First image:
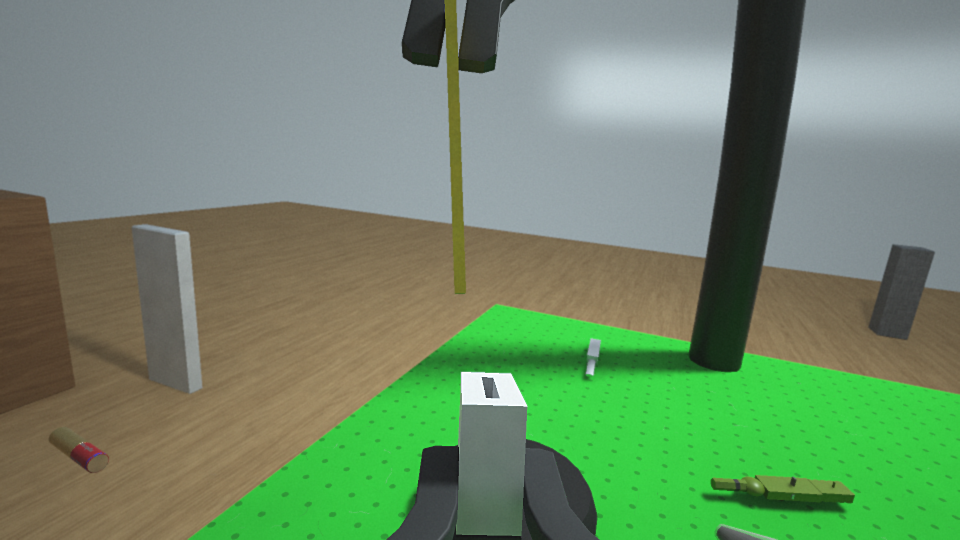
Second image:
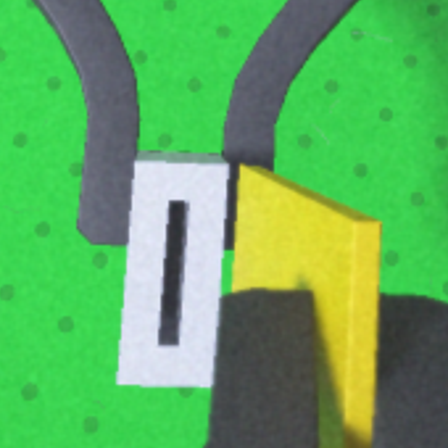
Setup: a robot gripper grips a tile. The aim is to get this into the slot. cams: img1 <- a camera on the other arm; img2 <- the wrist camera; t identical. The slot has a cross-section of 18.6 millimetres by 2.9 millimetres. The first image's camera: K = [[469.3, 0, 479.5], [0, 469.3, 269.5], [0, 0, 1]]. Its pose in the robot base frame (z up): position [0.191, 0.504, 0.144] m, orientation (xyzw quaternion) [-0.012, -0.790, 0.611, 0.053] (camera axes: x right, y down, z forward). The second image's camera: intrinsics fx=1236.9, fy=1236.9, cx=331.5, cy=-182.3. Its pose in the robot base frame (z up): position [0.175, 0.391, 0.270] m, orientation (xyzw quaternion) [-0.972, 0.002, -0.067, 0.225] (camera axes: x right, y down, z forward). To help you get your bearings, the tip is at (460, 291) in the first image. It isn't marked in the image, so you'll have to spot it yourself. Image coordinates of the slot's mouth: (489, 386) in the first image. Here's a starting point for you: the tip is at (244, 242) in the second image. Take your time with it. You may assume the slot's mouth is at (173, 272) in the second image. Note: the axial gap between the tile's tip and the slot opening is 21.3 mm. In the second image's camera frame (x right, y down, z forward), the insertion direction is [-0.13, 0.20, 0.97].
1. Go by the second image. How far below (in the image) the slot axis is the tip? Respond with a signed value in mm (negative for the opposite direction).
-6.4
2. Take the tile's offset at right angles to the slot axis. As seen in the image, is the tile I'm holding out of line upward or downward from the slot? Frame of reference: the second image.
upward
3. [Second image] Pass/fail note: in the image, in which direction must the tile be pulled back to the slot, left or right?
Left
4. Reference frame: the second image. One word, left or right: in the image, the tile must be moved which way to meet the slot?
left
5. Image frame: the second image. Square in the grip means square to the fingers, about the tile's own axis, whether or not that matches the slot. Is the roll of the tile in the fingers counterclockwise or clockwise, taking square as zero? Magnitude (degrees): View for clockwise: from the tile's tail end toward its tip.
0°
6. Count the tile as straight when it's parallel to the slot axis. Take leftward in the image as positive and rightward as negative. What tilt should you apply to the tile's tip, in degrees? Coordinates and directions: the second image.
-5°
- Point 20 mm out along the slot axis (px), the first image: (494, 297)
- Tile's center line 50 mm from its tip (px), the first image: (452, 50)
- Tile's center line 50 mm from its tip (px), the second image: (333, 322)
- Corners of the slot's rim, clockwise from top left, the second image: (168, 200), (189, 201), (179, 346), (157, 346)
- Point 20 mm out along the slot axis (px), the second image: (175, 298)
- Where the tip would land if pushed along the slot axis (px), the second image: (233, 222)
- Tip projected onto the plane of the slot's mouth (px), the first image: (455, 393)
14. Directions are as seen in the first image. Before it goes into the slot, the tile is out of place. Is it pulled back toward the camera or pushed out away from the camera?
Pulled back
